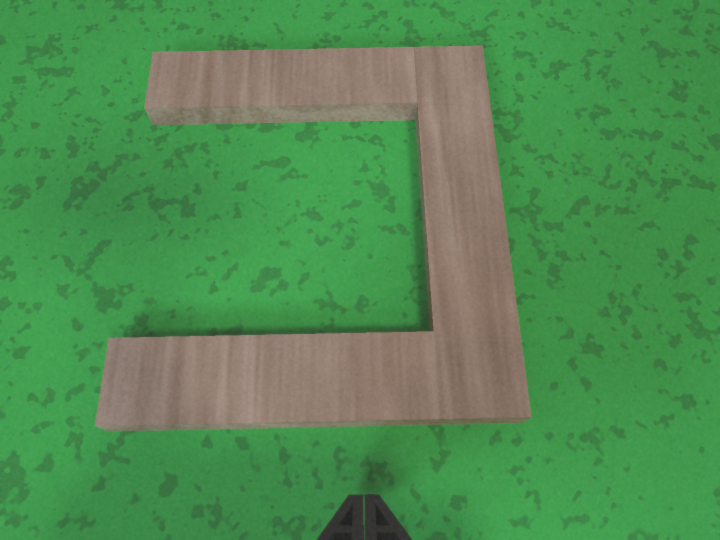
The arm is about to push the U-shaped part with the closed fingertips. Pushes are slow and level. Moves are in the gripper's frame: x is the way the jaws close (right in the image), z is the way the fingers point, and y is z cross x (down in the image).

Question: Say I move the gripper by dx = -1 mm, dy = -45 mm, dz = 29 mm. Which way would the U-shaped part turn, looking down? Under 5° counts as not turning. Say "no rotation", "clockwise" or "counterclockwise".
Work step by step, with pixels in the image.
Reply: The push goes from (363, 503) to (360, 330).
In the image, it goes mostly up.
The center of mass is at (354, 215).
The push's line passes through the center of mass.
Pushing up, through the center of mass, slides it with almost no turn.
Answer: no rotation
